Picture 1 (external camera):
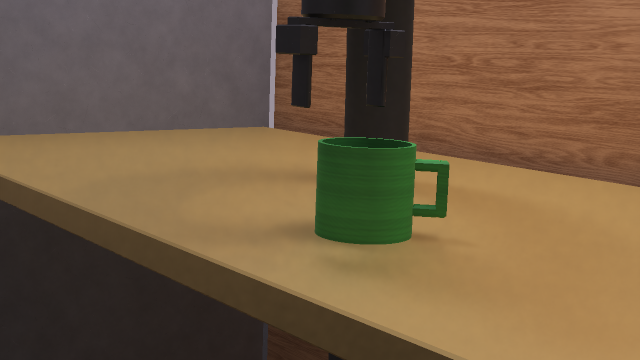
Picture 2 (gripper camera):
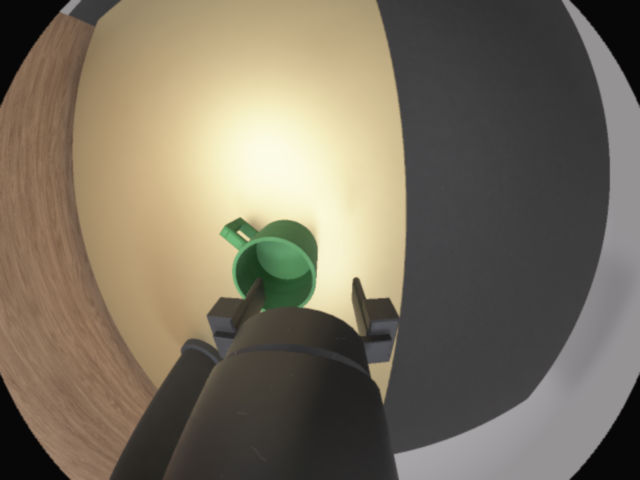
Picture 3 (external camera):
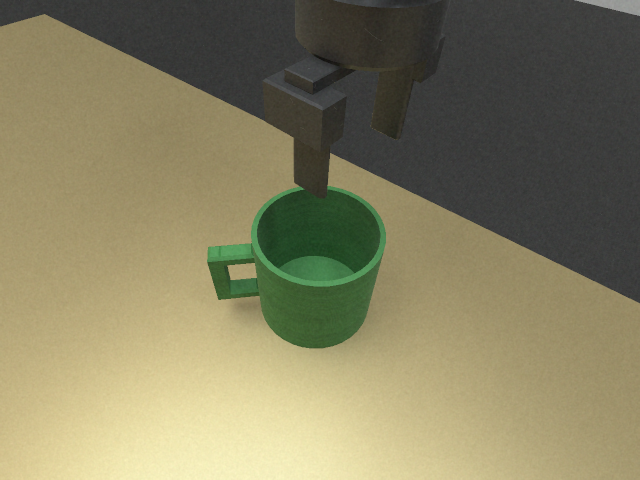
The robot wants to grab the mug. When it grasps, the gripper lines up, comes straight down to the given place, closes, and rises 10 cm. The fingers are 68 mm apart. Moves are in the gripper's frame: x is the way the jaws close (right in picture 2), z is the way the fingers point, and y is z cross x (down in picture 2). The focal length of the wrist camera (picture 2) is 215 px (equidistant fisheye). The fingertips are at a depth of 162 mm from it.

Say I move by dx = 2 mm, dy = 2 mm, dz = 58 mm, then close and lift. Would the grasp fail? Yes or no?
No

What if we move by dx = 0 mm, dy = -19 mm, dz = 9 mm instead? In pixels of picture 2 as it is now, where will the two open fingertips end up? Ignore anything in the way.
(264, 262) and (351, 261)

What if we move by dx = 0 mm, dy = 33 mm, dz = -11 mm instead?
(267, 329) and (351, 330)

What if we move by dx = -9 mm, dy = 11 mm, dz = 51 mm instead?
(269, 274) and (336, 274)

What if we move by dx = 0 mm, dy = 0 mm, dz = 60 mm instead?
(278, 260) and (344, 260)

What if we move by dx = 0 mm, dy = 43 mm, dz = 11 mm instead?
(273, 323) and (348, 323)

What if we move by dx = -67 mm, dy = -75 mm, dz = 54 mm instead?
(209, 193) and (273, 188)

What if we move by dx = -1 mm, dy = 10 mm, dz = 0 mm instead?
(265, 299) and (350, 299)

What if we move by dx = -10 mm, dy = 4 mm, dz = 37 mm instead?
(265, 273) and (336, 273)
